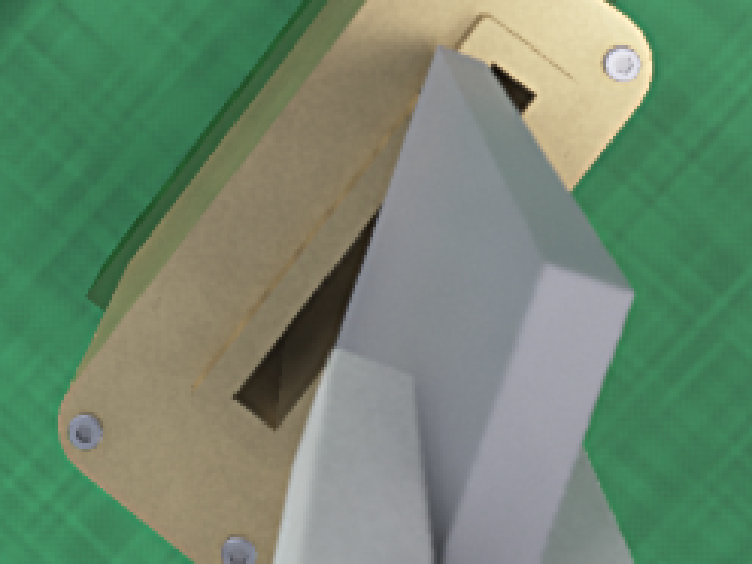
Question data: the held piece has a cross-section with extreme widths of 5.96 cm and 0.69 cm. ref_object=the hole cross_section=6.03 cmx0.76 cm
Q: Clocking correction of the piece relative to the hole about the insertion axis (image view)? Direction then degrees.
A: CW 19 deg

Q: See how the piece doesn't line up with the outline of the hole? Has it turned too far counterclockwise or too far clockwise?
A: counterclockwise

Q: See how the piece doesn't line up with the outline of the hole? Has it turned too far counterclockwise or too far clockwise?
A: counterclockwise

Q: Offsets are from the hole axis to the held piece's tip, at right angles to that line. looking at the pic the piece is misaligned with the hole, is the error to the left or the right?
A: to the right

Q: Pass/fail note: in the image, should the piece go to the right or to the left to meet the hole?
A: To the left

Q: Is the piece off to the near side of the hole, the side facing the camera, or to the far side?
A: far
